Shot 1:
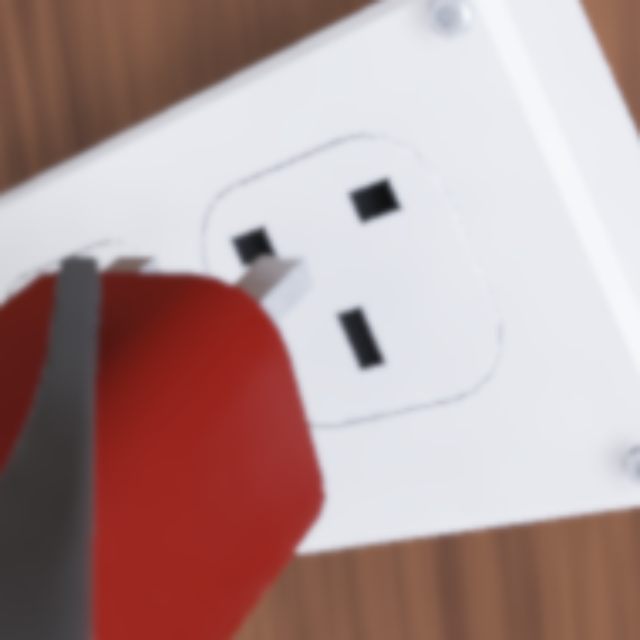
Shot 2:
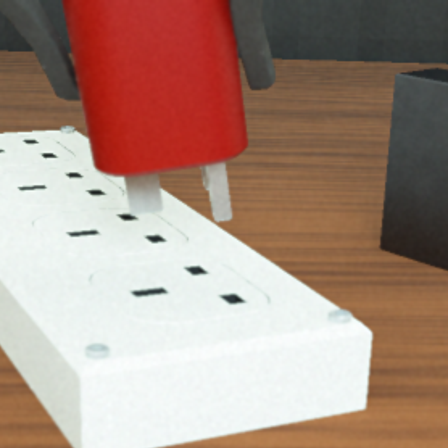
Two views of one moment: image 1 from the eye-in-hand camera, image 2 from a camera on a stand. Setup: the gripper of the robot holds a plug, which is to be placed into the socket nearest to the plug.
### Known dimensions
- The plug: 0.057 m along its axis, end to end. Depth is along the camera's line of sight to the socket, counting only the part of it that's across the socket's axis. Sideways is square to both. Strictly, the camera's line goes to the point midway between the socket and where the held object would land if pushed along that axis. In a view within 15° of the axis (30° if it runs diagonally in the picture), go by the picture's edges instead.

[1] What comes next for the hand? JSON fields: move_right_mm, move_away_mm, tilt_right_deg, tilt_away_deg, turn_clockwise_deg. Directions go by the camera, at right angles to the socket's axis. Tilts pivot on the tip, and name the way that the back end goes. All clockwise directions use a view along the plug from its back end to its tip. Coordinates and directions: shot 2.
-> {"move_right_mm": 0.3, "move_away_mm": -4.1, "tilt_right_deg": 9, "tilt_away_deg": 5, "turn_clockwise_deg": -18}
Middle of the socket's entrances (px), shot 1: x=338, y=288
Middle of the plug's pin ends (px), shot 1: x=231, y=334
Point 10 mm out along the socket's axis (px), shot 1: x=299, y=312
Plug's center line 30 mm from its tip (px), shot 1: x=98, y=468
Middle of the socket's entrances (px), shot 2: x=178, y=288
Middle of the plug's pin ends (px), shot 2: x=178, y=206
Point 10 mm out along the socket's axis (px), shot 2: x=178, y=249
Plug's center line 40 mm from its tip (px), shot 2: x=151, y=37
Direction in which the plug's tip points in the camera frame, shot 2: [0.11, 0.86, 0.50]
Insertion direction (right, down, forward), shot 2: [-0.04, 0.91, 0.42]
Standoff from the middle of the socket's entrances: 0.0194 m
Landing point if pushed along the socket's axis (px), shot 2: x=177, y=282
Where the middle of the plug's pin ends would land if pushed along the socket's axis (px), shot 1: x=313, y=286
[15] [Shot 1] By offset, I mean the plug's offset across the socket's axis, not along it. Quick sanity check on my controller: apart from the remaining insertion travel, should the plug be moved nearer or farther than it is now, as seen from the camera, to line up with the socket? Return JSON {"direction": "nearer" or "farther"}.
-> {"direction": "nearer"}
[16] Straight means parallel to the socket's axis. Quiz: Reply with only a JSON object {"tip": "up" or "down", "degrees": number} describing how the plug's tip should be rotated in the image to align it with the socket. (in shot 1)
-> {"tip": "down", "degrees": 10}
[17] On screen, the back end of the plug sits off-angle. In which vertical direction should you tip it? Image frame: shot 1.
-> Up
